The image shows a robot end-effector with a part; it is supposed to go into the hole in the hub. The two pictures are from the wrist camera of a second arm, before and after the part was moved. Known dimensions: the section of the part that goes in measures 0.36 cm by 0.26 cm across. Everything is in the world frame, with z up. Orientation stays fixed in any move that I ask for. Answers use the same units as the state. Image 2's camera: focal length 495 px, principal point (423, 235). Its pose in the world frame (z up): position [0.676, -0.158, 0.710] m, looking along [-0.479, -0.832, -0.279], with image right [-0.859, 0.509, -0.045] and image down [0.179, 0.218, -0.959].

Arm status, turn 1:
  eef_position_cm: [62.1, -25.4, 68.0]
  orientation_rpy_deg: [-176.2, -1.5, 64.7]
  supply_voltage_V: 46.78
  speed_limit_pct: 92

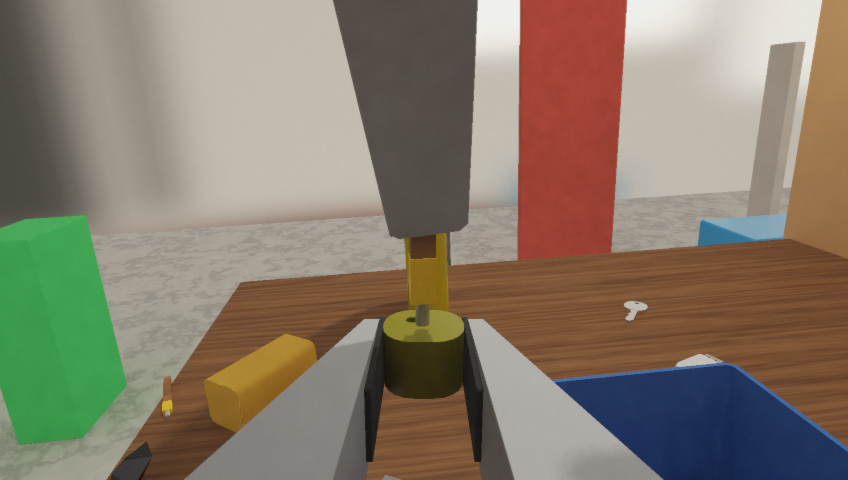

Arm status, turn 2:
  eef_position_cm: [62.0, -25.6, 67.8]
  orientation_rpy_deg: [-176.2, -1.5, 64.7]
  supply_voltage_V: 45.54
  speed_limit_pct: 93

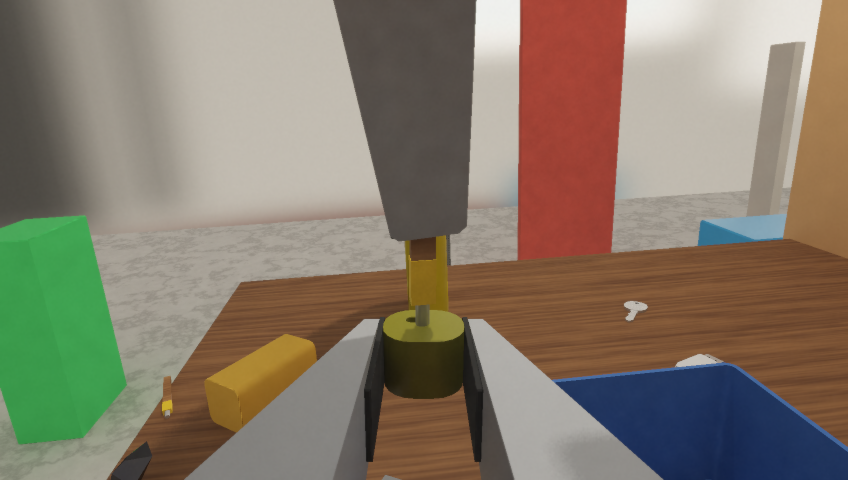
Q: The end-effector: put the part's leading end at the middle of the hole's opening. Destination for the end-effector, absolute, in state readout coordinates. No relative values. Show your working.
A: Now at [62.0, -25.6, 67.8]
Move by [0.0, -0.4, 0.0]
x: 62.0 + 0.0 = 62.0
y: -25.6 - 0.4 = -26.0
z: 67.8 + 0.0 = 67.8
=> [62.0, -26.0, 67.8]

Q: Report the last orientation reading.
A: [-176.2, -1.5, 64.7]
